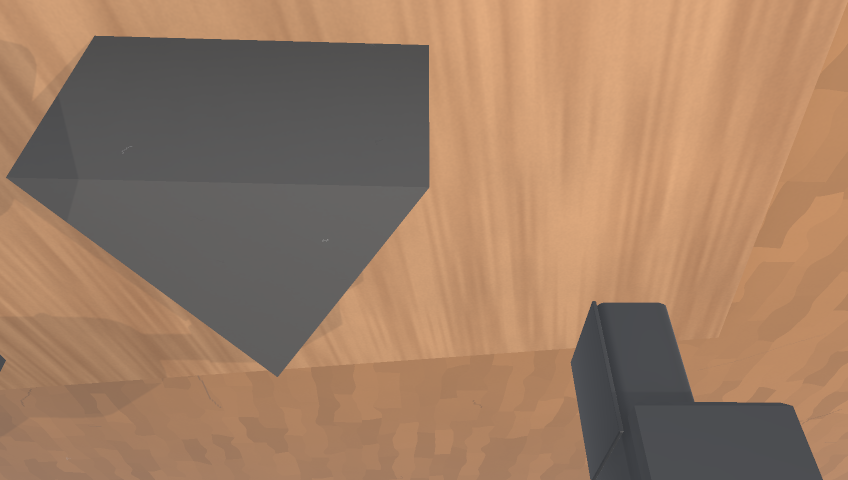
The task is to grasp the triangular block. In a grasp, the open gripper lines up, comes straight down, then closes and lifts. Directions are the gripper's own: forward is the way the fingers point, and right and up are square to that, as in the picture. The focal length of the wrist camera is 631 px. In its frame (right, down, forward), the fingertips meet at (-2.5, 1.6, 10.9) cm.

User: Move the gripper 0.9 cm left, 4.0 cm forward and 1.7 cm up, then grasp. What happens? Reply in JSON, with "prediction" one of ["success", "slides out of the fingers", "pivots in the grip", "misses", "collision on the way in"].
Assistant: {"prediction": "success"}

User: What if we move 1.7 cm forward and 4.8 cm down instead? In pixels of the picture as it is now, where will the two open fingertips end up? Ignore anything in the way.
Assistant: (112, 377) and (532, 379)

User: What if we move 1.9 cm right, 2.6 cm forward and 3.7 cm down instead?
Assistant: (187, 322) and (613, 323)

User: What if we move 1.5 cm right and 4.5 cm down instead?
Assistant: (151, 439) and (609, 440)

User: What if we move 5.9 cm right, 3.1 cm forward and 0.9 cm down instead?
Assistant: (342, 233) and (824, 235)

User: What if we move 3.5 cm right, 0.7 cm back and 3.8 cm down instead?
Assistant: (224, 458) and (716, 460)
